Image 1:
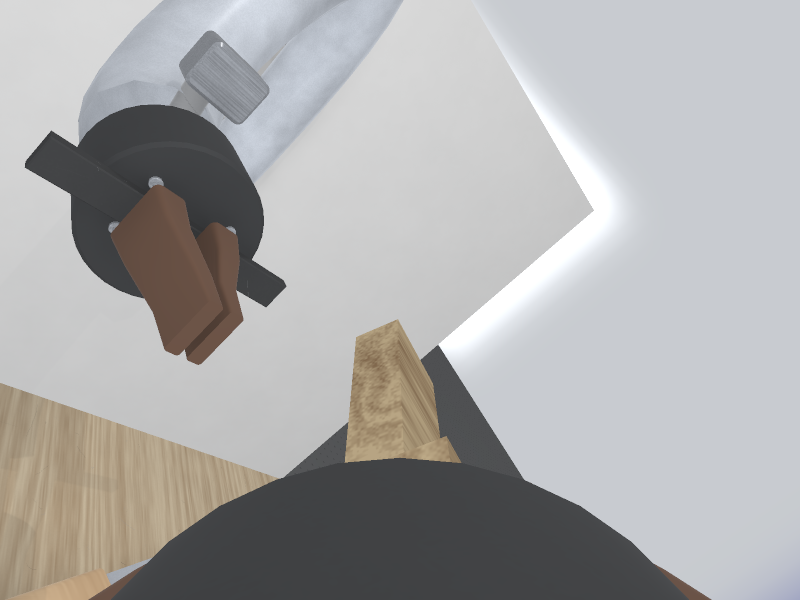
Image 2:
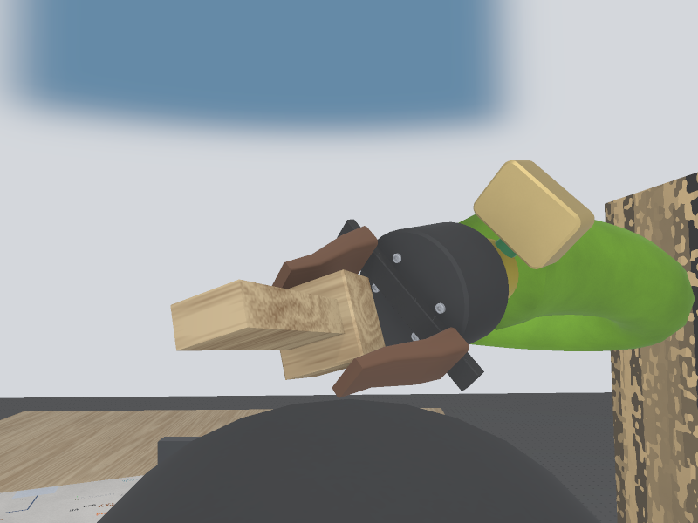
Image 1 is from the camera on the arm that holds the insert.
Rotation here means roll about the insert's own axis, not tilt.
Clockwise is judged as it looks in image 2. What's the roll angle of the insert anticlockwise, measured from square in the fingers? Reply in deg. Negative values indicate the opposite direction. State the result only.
-25
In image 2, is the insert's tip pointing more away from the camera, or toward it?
Toward
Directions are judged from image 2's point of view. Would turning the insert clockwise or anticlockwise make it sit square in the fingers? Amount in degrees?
Anticlockwise, 25°
